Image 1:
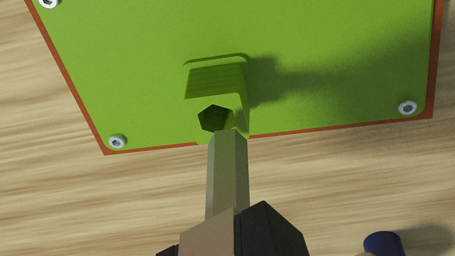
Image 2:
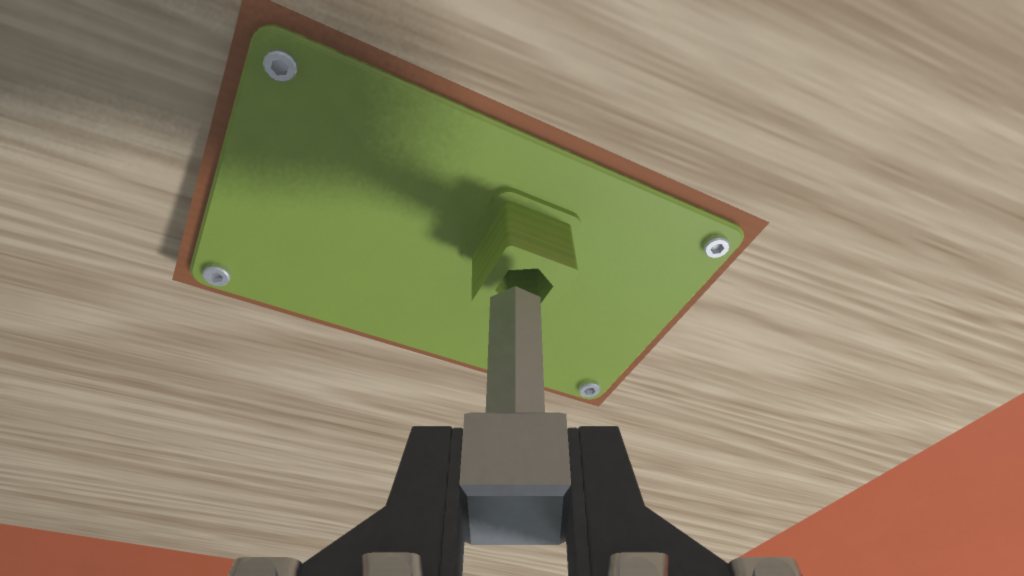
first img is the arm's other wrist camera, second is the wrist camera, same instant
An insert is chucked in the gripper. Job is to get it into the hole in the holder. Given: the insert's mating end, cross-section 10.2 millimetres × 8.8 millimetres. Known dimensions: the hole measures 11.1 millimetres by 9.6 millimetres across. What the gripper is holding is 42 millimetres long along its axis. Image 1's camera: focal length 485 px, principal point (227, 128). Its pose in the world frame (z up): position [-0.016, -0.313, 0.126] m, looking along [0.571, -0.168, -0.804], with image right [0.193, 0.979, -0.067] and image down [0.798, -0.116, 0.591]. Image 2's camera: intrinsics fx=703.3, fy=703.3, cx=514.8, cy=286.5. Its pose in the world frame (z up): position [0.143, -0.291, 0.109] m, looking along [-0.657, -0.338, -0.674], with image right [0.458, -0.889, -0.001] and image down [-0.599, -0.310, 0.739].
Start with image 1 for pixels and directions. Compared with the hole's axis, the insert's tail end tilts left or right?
right
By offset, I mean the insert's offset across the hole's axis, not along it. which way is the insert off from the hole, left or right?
right
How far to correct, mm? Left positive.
3.3 mm
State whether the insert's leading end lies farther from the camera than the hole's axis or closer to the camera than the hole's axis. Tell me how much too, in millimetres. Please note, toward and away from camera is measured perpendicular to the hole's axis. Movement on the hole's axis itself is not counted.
farther, 0.6 mm
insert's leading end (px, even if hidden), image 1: (227, 141)
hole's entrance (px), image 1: (216, 119)
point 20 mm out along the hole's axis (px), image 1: (211, 174)
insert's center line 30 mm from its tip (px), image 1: (227, 237)
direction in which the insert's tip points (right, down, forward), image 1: [0.00, -0.66, 0.75]
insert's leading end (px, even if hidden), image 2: (515, 305)
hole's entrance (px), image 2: (524, 288)
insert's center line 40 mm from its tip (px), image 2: (515, 505)
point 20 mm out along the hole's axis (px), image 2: (530, 369)
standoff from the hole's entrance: 7.3 mm
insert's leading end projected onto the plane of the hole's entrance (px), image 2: (513, 278)
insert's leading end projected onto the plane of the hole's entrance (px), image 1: (228, 122)
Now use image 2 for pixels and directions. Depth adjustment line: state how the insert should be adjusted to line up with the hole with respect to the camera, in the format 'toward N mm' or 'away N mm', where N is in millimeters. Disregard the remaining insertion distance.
away 2.7 mm
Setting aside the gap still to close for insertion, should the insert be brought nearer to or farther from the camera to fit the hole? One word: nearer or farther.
farther
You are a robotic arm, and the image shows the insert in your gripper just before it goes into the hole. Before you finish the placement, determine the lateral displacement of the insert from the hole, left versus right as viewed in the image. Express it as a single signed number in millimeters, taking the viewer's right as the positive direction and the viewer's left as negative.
-1.9 mm
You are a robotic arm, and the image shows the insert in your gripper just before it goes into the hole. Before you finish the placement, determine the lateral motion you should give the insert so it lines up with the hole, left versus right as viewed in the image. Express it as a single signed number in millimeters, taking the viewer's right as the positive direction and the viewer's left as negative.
+1.9 mm
